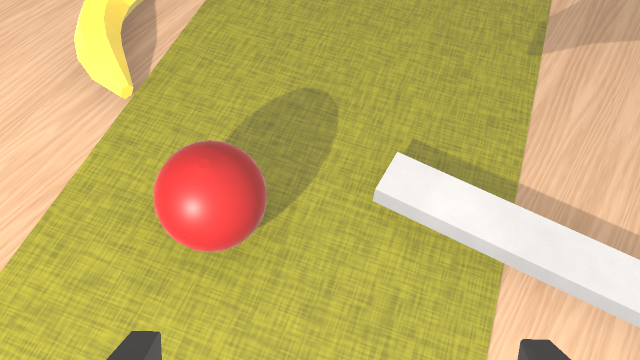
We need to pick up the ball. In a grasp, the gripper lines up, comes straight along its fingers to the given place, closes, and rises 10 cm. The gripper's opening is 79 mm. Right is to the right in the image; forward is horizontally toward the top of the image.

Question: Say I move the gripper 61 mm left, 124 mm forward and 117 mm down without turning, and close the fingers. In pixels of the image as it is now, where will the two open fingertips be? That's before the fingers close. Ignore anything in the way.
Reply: [124, 179] and [277, 183]

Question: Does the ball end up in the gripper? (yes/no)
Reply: yes

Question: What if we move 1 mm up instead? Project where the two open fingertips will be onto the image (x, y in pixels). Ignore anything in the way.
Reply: [160, 351] and [518, 358]

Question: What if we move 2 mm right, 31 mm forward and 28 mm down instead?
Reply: [202, 275] and [470, 282]
